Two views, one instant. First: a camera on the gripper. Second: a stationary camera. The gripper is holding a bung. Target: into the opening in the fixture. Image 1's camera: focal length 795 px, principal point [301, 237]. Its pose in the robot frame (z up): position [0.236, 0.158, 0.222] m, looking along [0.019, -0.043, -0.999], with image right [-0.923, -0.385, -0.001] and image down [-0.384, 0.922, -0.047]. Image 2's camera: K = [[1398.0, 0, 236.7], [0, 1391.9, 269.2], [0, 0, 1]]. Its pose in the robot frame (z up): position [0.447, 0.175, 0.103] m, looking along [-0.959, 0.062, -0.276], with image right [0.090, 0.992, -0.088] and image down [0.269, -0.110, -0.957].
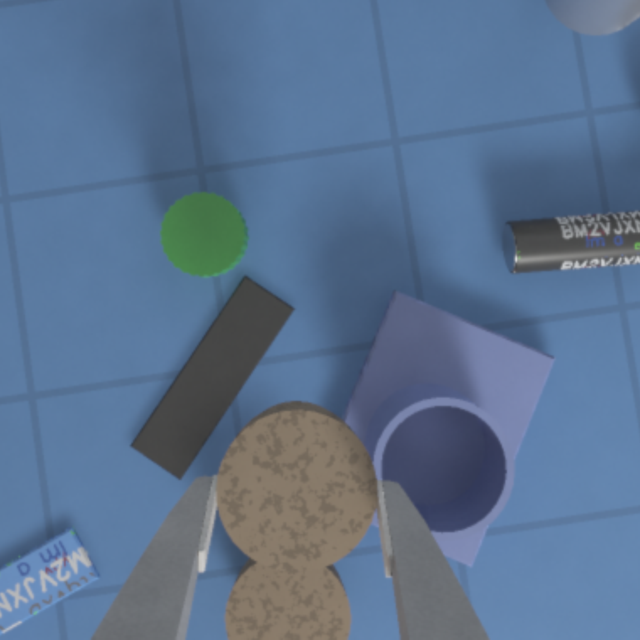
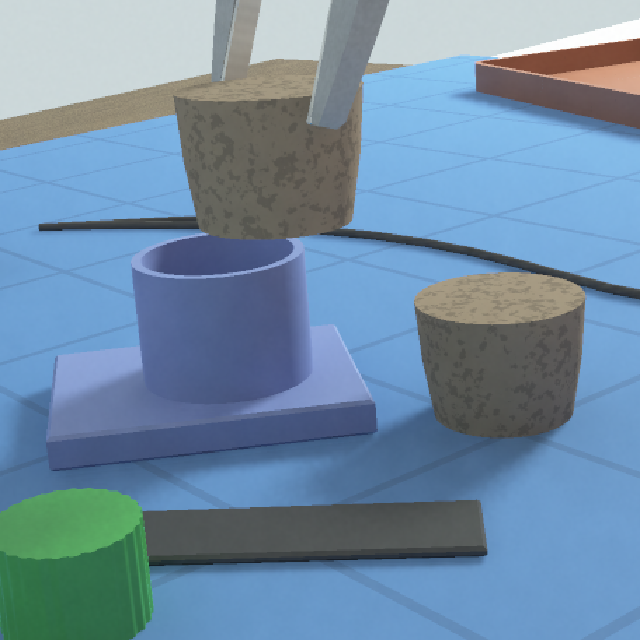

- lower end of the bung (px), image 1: [296, 459]
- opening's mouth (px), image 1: [443, 468]
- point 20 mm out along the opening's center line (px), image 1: [460, 491]
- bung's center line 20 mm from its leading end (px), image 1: [296, 487]
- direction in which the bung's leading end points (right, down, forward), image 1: [-0.01, 0.01, 1.00]
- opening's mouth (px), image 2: [217, 253]
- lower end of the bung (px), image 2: [275, 221]
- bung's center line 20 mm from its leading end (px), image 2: [268, 103]
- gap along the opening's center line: 13.7 mm
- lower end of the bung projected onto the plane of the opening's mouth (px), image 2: [282, 299]
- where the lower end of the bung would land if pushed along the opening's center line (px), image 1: [296, 445]

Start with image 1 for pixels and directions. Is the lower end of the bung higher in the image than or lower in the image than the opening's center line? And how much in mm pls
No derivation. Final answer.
higher, 5.4 mm

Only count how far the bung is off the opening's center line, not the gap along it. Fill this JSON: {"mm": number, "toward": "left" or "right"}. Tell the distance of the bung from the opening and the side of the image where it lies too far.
{"mm": 34.9, "toward": "left"}

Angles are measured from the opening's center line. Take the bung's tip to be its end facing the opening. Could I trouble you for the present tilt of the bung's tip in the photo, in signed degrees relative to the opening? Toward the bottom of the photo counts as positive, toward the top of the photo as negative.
-2.1°

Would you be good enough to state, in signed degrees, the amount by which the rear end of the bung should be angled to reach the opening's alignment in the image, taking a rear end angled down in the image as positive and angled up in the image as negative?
-2.1°

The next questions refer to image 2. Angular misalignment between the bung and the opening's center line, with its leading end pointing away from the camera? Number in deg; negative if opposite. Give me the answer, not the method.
-1.8

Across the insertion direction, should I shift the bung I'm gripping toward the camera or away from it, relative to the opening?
I should shift it away from the camera.
